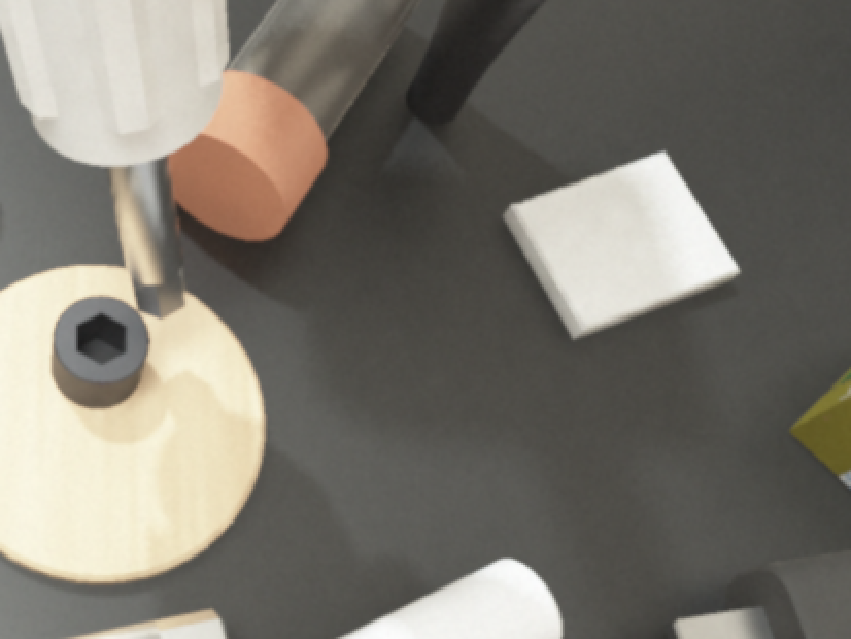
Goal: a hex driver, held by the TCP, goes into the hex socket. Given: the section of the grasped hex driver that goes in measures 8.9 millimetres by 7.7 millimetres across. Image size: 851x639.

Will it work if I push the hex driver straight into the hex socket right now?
No. Tilt the hex driver's rear end 14.3° right and 7.1° towards the camera, pivoting on its tip. Move the hex driver 8.0 mm left and 6.6 mm towards the camera. Then guide it straight in.
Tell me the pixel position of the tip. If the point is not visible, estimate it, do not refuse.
(161, 299)
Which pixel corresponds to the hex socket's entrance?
(101, 338)
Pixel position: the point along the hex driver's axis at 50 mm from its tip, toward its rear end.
(121, 68)
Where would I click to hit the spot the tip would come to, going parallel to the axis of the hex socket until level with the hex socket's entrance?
(156, 314)
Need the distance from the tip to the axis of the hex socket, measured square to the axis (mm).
10.3 mm
